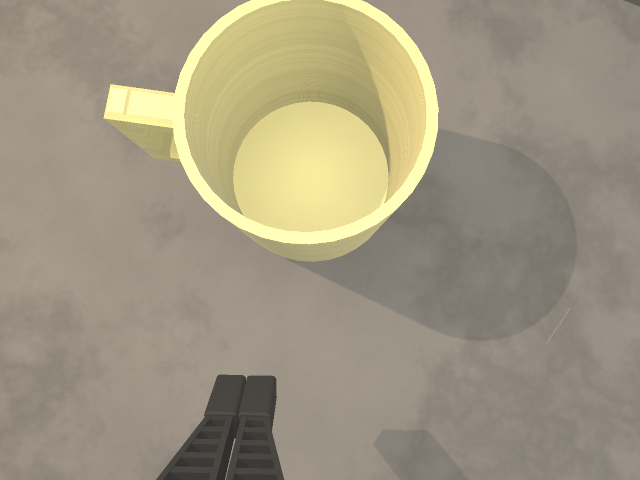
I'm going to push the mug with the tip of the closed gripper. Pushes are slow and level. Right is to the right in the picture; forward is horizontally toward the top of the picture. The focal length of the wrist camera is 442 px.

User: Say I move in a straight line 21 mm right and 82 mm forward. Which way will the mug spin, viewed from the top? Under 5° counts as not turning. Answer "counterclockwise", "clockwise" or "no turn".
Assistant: counterclockwise

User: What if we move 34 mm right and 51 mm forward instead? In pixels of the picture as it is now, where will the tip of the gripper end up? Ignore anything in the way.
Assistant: [355, 225]
